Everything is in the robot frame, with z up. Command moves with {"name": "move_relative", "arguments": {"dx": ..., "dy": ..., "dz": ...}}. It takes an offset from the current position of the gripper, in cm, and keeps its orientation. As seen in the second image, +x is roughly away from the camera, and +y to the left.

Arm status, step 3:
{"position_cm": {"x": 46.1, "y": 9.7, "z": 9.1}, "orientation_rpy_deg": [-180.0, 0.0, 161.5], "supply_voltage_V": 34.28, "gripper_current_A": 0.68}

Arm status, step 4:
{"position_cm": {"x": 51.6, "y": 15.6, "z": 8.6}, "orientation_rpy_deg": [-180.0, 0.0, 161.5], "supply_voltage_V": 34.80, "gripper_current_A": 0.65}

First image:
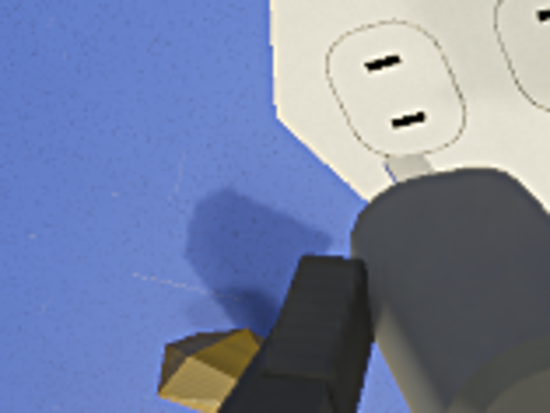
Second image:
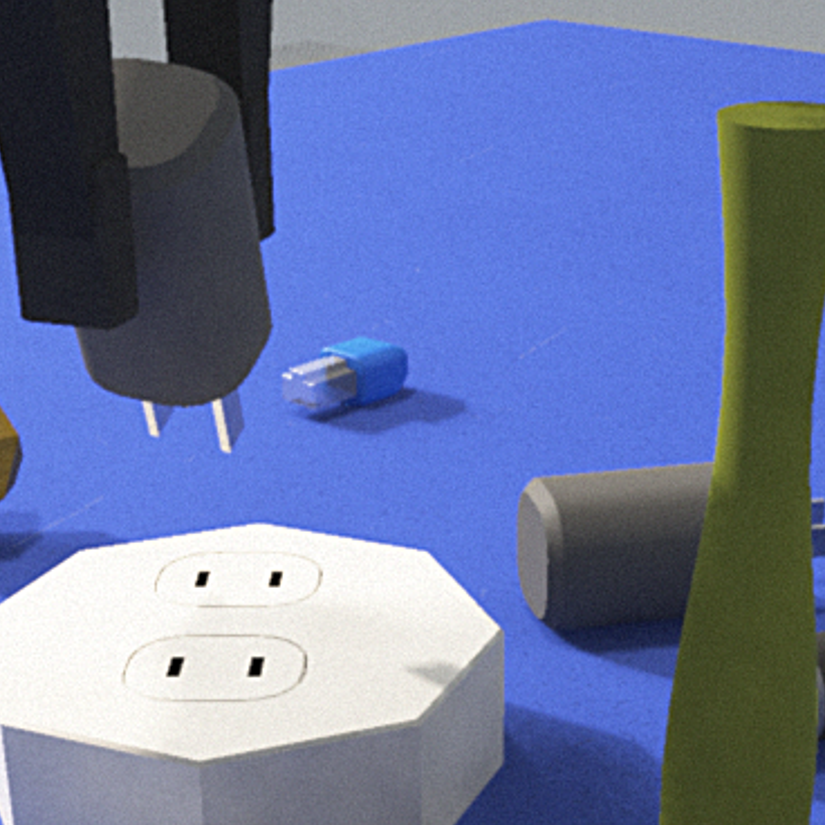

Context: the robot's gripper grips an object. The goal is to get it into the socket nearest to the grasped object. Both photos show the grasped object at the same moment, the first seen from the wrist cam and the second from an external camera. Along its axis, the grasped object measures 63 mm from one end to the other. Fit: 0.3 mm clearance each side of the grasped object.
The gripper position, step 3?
{"x": 46.1, "y": 9.7, "z": 9.1}
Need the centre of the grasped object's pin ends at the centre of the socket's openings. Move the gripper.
{"name": "move_relative", "arguments": {"dx": 0.4, "dy": -0.5, "dz": -2.8}}
